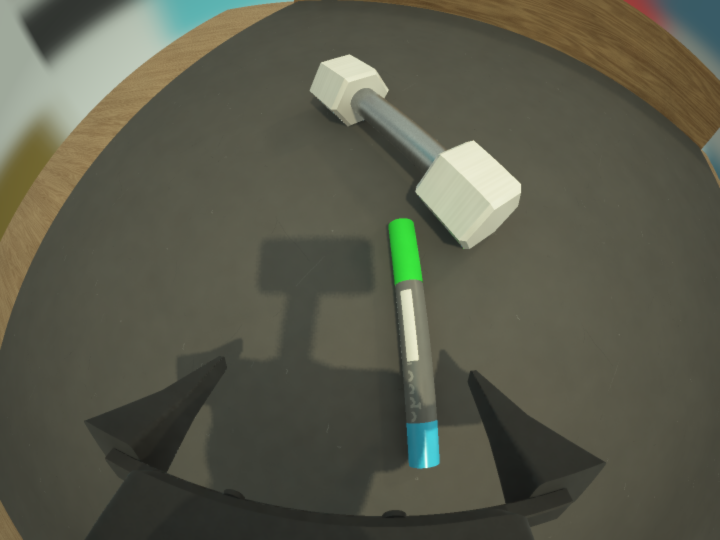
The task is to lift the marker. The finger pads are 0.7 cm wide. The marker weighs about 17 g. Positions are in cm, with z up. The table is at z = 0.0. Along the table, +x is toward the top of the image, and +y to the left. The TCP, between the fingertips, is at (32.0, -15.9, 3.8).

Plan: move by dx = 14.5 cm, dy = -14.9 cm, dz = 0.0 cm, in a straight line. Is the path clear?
No

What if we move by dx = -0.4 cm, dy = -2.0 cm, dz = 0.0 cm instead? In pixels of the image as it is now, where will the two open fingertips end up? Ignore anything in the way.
(265, 375) and (509, 380)

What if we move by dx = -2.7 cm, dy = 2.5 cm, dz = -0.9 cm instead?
(188, 410) and (410, 438)

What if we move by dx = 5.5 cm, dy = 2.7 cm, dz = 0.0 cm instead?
(198, 255) and (403, 261)
